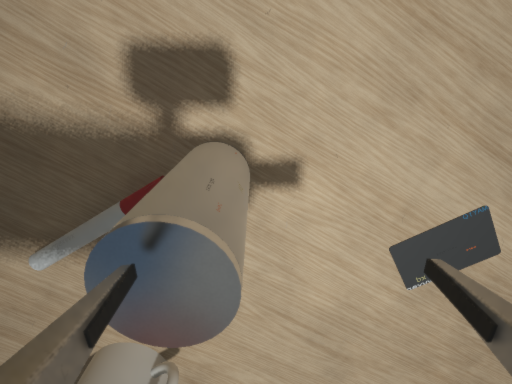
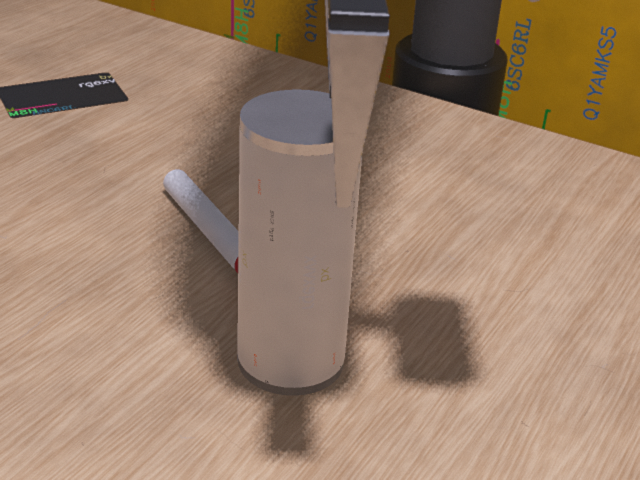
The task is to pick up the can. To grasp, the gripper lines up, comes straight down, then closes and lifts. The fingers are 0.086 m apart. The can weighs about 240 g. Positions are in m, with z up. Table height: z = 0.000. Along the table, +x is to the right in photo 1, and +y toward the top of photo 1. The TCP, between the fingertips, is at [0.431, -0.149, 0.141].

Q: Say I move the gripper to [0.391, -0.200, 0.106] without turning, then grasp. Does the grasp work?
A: No.
